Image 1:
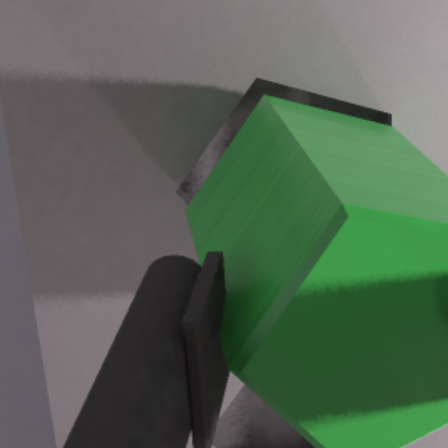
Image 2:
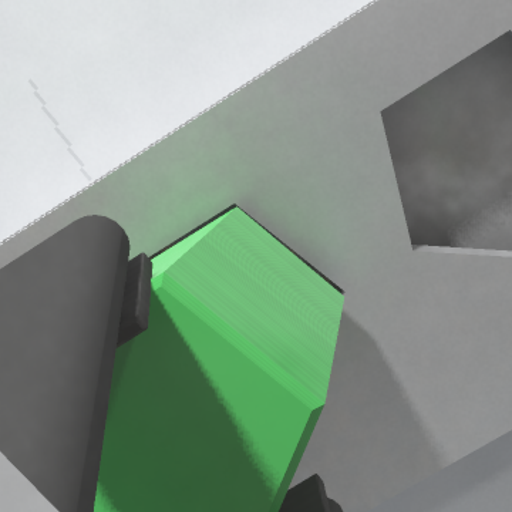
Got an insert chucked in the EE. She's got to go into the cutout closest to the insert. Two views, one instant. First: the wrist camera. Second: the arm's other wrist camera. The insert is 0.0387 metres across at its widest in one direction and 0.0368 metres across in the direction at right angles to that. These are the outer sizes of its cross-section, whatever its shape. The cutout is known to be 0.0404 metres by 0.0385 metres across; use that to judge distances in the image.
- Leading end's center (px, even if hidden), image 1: (303, 195)
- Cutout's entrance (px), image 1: (299, 183)
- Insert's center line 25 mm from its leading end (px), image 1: (337, 249)
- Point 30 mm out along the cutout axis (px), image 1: (321, 254)
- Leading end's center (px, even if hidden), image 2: (232, 320)
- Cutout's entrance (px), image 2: (229, 319)
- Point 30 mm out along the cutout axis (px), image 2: (211, 385)
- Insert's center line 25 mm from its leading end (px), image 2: (204, 364)
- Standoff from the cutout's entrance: 3.1 mm
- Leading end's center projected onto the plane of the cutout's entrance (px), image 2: (233, 315)
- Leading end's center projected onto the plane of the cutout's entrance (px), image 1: (301, 188)
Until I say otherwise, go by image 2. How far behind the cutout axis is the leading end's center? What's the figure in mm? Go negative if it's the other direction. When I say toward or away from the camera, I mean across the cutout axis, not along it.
-1.1
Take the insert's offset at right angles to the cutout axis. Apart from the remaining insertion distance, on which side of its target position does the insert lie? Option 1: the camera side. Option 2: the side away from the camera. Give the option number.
1
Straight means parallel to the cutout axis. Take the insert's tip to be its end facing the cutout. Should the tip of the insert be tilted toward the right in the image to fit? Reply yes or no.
no
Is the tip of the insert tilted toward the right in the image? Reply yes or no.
yes
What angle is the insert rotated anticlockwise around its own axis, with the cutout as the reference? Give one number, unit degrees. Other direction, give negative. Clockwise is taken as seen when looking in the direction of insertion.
-0.2
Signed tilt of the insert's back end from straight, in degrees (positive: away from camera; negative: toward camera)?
-2.3°
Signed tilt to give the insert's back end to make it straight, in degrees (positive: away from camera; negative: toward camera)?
+2.3°
